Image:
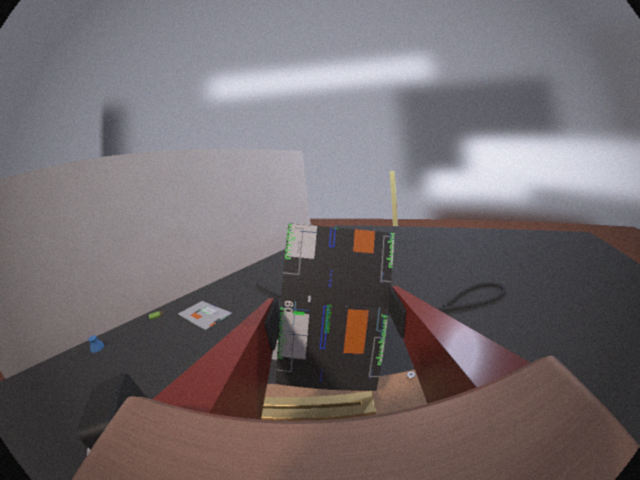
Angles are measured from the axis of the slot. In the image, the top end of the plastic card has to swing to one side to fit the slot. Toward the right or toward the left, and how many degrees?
Toward the left, 13.8°
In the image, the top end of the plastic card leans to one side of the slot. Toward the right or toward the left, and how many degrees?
Toward the right, 13.8°
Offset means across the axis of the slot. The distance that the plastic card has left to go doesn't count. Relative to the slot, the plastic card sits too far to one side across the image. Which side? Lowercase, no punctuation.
right
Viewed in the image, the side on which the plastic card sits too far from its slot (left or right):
Right
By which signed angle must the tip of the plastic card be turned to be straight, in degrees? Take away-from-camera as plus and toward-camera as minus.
+19.0°
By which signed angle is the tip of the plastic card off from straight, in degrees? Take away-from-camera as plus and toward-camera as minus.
-19.0°
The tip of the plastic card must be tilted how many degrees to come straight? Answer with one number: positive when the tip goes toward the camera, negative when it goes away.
-19.0°
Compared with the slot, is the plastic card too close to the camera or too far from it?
Too far
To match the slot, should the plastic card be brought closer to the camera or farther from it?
Closer
